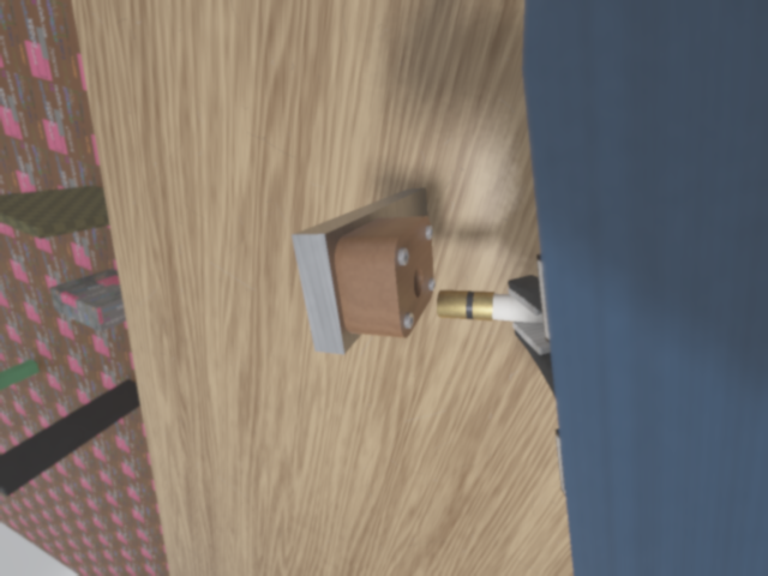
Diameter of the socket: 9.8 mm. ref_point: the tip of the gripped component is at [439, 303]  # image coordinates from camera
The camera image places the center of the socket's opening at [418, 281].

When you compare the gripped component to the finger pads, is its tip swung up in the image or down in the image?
up
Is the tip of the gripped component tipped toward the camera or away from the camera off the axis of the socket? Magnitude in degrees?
0 deg
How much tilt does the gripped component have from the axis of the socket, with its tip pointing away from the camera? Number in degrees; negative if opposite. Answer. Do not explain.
0
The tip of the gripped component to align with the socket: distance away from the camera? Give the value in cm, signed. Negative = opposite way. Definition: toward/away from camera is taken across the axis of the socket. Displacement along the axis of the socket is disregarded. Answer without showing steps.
-0.84
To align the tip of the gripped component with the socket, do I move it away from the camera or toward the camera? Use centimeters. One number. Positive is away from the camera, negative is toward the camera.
-0.84
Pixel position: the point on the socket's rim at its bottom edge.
[417, 297]
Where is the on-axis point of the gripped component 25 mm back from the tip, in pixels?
[520, 307]
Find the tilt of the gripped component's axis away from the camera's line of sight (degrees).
78 deg
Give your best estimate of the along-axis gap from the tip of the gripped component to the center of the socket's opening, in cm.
0.50 cm
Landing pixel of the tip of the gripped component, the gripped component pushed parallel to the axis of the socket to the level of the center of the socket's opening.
[424, 302]
